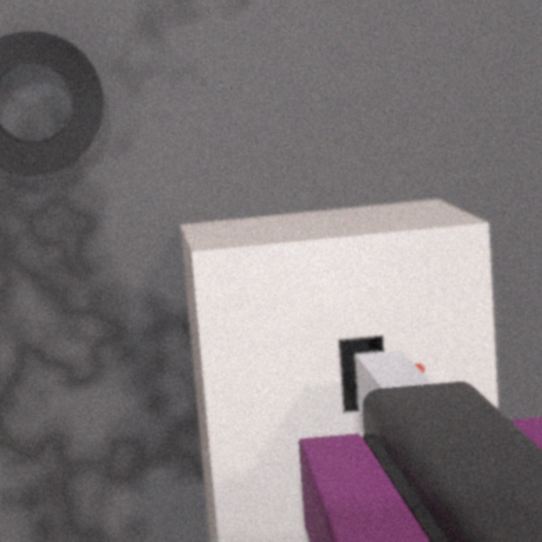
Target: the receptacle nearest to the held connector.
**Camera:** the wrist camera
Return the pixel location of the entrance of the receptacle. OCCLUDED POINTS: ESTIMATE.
[363, 374]
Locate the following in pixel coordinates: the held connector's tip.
[379, 389]
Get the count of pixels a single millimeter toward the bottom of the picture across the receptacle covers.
6.1
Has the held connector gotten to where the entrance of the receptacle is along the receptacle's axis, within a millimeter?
No
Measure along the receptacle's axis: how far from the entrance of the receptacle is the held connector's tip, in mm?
7.8 mm
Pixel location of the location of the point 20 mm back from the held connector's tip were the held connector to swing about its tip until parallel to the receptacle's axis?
[437, 461]
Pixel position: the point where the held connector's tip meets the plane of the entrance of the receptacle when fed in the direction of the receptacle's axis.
[362, 367]
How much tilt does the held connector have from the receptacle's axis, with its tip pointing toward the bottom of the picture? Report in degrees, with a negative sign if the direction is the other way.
0
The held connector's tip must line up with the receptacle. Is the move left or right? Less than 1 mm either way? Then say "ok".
ok
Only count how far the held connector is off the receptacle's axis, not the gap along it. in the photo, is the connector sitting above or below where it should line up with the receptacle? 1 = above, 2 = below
1
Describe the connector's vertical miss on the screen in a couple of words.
Too far up
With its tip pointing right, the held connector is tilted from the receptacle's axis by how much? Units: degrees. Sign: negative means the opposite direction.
0
